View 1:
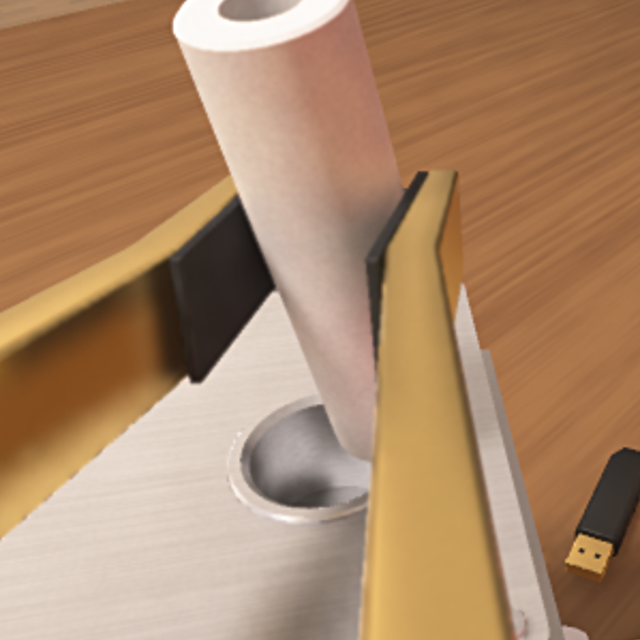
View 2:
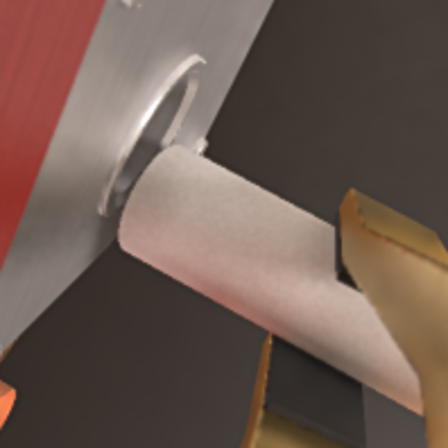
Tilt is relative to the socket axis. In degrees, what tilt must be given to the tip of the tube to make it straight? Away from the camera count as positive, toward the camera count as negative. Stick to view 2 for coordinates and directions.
-12.0°
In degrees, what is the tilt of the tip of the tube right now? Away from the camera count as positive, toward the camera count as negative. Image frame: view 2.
+12.0°
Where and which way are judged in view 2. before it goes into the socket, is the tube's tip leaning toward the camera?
no
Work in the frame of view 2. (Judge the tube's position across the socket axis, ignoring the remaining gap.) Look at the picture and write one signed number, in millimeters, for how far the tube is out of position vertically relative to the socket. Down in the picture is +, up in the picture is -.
+8.2 mm
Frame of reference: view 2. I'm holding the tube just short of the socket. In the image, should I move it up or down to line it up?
up
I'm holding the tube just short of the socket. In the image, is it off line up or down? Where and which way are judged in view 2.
down
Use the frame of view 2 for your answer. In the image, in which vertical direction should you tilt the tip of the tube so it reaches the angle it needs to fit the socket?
Up
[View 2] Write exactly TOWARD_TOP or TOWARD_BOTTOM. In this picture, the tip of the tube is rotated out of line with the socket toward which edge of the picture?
TOWARD_BOTTOM
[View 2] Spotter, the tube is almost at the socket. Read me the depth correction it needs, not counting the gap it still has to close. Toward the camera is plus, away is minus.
+8.0 mm
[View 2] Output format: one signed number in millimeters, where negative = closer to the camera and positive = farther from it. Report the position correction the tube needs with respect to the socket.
-8.0
